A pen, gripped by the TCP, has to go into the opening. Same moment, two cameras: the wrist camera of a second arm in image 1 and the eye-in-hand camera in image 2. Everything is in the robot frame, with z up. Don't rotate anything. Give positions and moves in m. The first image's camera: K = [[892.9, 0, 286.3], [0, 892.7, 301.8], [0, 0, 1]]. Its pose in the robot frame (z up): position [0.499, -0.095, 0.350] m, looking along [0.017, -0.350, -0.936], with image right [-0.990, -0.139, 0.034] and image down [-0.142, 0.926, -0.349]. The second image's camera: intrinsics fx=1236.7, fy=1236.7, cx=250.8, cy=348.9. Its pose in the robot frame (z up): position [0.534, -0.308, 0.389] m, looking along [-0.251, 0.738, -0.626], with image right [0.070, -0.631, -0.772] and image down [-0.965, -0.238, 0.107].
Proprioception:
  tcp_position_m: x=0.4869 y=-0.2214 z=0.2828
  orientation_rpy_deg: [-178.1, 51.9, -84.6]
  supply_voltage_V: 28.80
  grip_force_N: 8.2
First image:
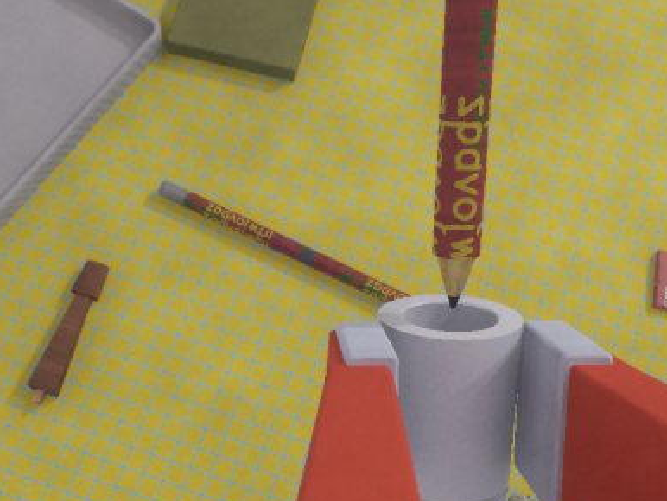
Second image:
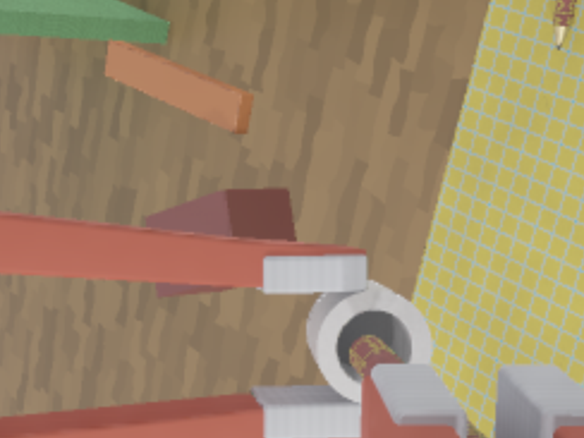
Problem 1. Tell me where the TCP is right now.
x=0.4869 y=-0.2214 z=0.2828
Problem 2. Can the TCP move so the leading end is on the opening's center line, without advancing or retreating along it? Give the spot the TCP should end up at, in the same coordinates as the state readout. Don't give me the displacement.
x=0.4870 y=-0.2229 z=0.2809
